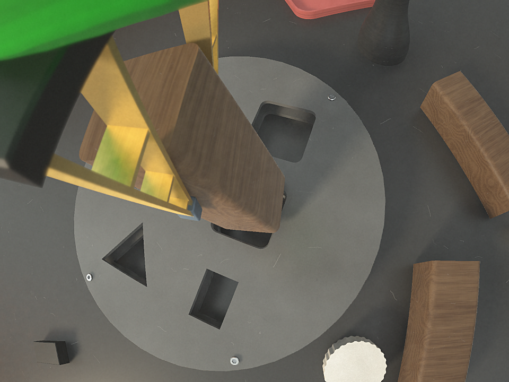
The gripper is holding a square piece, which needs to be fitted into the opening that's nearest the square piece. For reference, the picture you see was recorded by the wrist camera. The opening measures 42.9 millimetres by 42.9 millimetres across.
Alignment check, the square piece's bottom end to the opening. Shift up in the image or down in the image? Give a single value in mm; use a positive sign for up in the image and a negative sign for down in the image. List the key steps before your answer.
Tip at (252, 200), opening at (248, 210)
Gap along the axis ≈ 5.8 mm
Pushed straight in, it lands at (254, 203)
Its miss has a component of 7.1 px up in the image
Scale that way ≈ 1.38 px/mm
Offset = 7.1 / 1.38 = 5.1 mm
Answer: -5.1
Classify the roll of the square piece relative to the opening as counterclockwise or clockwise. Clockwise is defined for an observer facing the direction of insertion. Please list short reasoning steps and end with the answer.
Across its tip, its midline runs from (248, 231) to (256, 172)
Matched to the opening, that would run from (241, 229) to (263, 173)
So it's rolled about 14° counterclockwise
Answer: Counterclockwise
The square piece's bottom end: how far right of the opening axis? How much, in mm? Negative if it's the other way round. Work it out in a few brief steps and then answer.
Tip at (252, 200), opening at (248, 210)
Gap along the axis ≈ 5.8 mm
Pushed straight in, it lands at (254, 203)
Its miss has a component of 6.1 px right
Scale that way ≈ 1.4 px/mm
Offset = 6.1 / 1.4 = 4.4 mm
Answer: 4.4
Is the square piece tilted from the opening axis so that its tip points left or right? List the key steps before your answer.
Tip at (252, 200)
50 mm back along its center line: (222, 175)
If it were straight, that would be at (234, 175)
The difference has a component of 12.8 px left
At about 1.85 px/mm, that's 12.8 / 1.85 = 6.9 mm
Its top leans asin(6.9 / 50) = 8° that way, so its tip points right
Answer: Right
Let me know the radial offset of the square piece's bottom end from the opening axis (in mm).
6.7 mm
